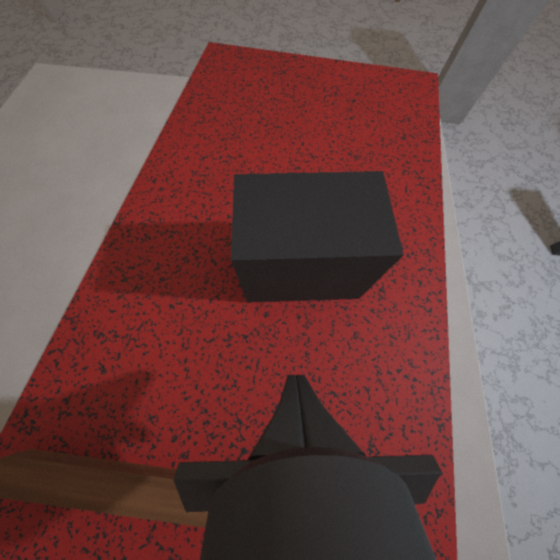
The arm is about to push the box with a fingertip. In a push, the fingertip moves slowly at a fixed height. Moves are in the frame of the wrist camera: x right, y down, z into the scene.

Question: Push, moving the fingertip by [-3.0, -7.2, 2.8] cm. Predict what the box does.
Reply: It slides, and turns clockwise by about 15° (seen from above).

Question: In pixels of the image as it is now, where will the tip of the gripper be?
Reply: [245, 246]

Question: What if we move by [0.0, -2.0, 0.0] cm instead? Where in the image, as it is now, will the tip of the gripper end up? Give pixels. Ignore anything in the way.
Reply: [295, 338]

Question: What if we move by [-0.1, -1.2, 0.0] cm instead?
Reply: [293, 354]
